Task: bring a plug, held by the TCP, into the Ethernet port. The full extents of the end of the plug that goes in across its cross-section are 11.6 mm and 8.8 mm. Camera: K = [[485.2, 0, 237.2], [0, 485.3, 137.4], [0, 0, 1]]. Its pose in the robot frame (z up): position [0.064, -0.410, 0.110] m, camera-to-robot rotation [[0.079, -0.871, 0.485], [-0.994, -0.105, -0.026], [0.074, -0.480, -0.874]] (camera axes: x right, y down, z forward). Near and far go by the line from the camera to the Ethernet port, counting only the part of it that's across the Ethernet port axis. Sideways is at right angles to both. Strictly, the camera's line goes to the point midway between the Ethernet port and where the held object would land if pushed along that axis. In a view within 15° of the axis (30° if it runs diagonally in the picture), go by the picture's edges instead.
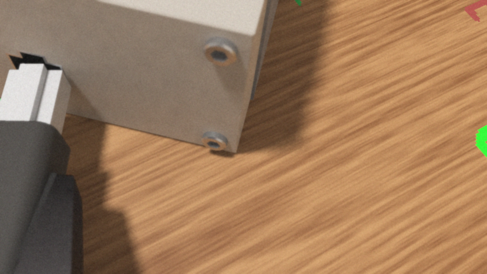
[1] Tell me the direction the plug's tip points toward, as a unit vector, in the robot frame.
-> [1.00, 0.06, 0.01]

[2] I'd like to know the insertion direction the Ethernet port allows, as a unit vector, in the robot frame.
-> [0.99, -0.15, 0.00]

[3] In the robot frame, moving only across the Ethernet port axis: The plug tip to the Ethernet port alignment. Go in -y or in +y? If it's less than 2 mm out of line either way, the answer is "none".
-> none

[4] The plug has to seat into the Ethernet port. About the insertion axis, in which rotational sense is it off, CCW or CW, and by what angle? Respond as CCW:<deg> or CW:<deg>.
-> CCW:4

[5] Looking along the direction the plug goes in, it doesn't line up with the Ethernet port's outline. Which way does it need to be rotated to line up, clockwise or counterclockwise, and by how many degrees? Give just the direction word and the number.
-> clockwise 4

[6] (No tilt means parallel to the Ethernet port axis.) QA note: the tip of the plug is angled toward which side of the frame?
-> Left

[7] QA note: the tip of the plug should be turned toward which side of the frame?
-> Right

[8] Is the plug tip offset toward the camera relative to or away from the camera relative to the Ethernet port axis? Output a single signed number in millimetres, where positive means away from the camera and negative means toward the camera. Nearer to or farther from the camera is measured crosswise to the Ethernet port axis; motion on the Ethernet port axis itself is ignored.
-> 0.2
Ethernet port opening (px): [38, 70]
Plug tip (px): [41, 78]
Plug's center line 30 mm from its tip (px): [9, 204]
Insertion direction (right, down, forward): [0.22, -0.85, 0.48]
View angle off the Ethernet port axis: 62°
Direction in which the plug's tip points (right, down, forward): [0.02, -0.88, 0.47]
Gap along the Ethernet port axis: 1.4 mm
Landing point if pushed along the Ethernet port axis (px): [44, 73]
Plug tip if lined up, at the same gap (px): [36, 74]
